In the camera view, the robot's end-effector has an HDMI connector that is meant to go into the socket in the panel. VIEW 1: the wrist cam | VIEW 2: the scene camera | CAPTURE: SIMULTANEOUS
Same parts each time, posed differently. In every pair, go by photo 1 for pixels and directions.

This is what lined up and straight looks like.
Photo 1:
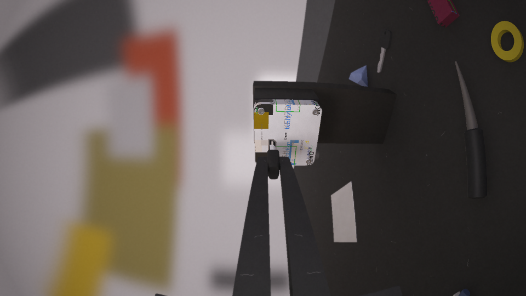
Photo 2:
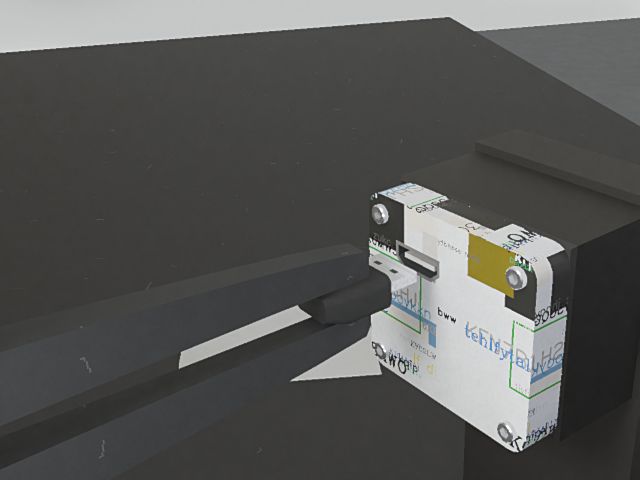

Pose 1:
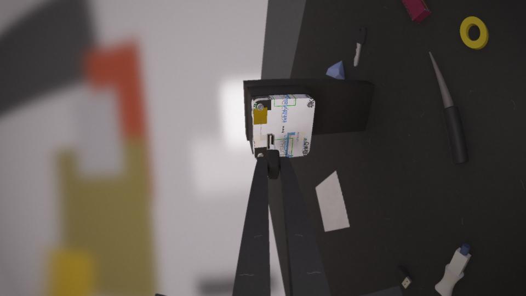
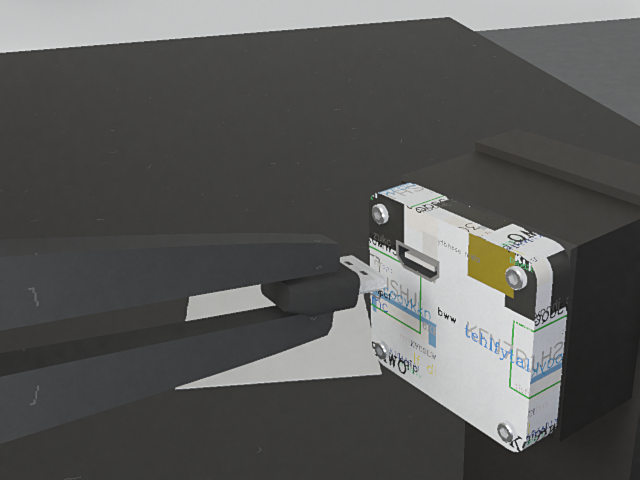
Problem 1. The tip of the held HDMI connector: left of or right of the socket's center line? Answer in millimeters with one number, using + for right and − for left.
-2
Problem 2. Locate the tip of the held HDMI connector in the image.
(272, 151)
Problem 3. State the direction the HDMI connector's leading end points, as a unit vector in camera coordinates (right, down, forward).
[0.00, -0.55, 0.84]
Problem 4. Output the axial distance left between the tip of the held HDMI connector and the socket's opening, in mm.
16 mm
